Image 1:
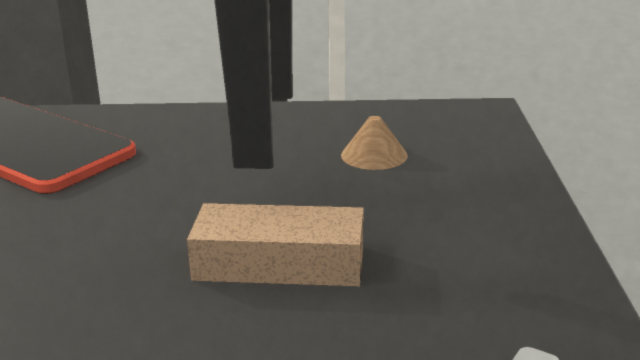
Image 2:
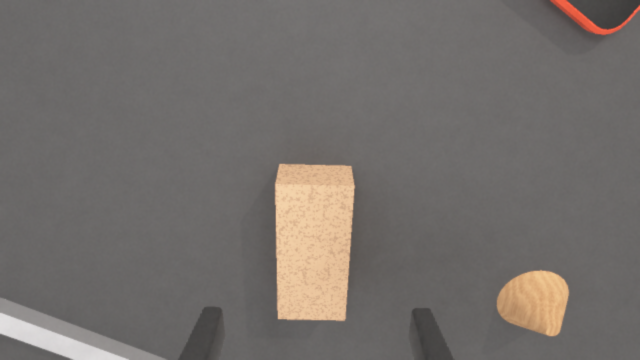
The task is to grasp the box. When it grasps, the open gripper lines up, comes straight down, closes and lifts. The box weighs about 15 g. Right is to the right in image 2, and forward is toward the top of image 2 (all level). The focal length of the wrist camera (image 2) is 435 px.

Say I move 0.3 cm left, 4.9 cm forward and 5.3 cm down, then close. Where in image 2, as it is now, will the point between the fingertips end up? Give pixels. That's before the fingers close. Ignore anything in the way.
(310, 150)

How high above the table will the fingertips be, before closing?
1.6 cm

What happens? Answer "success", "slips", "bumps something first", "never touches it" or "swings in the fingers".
never touches it
